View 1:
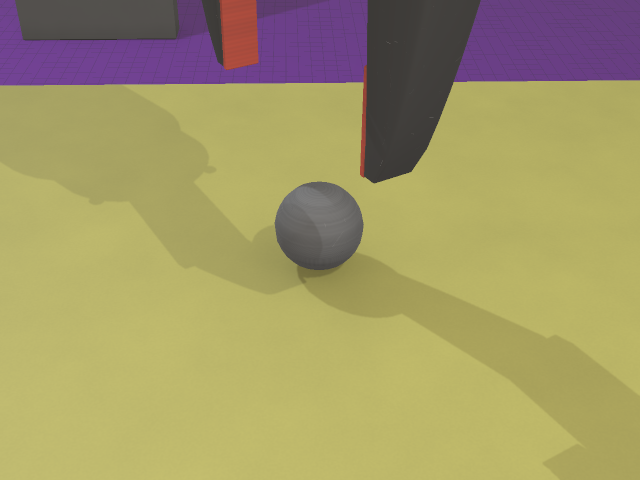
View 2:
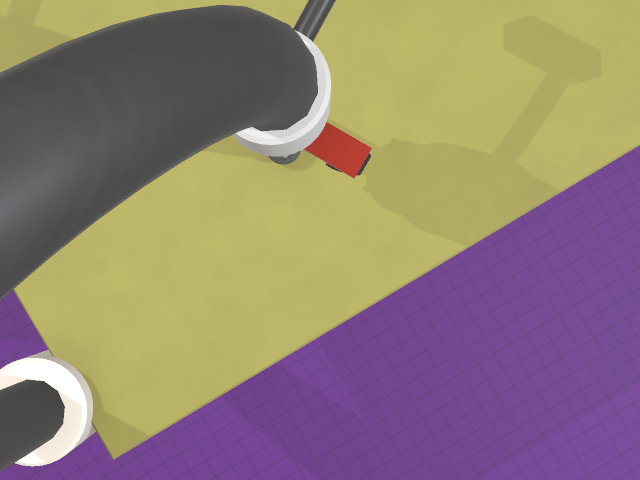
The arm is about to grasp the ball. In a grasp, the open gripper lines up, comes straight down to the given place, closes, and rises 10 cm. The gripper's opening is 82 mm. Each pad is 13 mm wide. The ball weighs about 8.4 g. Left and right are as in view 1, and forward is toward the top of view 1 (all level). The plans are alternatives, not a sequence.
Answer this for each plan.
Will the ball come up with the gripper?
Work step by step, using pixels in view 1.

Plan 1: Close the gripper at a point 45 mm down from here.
Open fingertips: (248, 181) and (371, 299)
Their height above the table: 13 mm
Way in: clear.
The fingers overlap it by 17 mm from their tips.
Width at the pads: 29 mm
Once gripped, the pads press on it head-on.
Weight: about 8.4 g
Center of mass: (319, 225), 6 mm horizontally from the middle of where it's gripped
The pads can hold that.
Answer: Yes

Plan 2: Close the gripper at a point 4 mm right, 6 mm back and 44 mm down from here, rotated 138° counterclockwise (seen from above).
Open fingertips: (288, 320) and (335, 180)
Their height above the table: 14 mm
Way in: clear.
The fingers overlap it by 16 mm from their tips.
Width at the pads: 29 mm
Once gripped, the pads press on it head-on.
Weight: about 8.4 g
Center of mass: (319, 225), 0 mm horizontally from the middle of where it's gripped
The pads can hold that.
Answer: Yes
